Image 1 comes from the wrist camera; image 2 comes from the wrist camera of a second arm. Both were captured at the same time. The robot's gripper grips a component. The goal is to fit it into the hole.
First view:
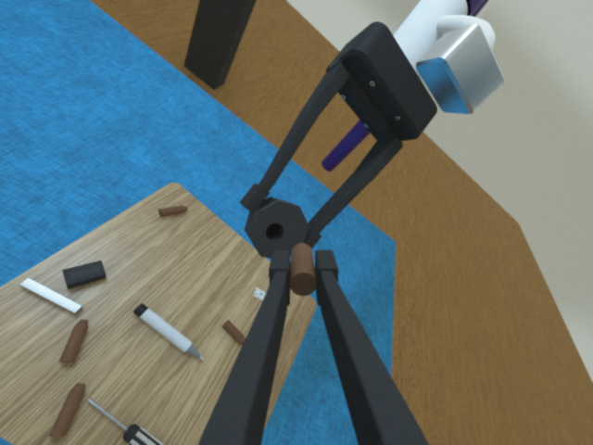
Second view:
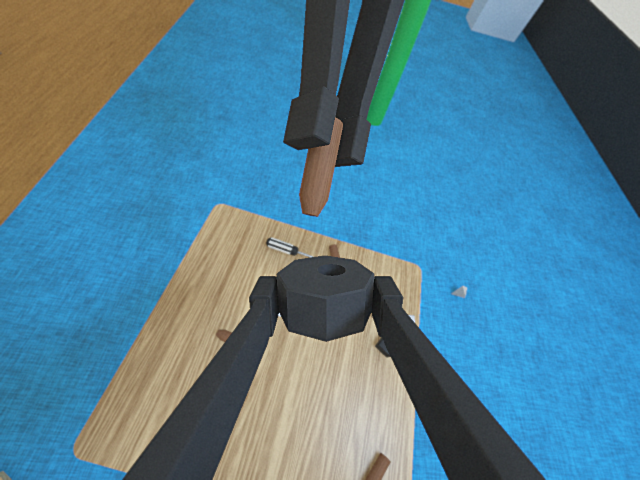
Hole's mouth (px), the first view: [275, 232]
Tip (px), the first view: [301, 247]
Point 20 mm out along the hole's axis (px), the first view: [283, 239]
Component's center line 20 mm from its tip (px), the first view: [302, 262]
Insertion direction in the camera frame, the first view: [-0.36, -0.21, 0.91]
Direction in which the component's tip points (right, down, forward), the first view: [0.00, -0.33, 0.94]
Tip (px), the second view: [310, 215]
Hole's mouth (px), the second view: [331, 269]
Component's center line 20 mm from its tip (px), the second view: [318, 172]
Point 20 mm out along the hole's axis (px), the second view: [332, 231]
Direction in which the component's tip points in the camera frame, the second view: [-0.20, 0.98, -0.02]
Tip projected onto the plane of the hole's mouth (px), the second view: [310, 272]
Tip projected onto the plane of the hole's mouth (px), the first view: [287, 236]

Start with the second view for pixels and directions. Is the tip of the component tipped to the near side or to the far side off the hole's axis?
Near side

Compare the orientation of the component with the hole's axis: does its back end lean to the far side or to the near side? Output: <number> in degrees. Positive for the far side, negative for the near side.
+18.8

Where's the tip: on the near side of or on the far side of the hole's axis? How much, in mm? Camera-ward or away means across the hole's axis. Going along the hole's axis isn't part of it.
3.3 mm to the near side

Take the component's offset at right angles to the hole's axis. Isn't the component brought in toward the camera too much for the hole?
Yes

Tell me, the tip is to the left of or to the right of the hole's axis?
Left

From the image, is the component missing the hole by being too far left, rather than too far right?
Yes

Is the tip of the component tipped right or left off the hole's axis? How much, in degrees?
11.2 deg left

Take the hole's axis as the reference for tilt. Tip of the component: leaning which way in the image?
Left

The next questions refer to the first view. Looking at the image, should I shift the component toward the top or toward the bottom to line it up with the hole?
Shift it toward the top of the image.

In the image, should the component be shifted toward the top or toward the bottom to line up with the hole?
Toward the top
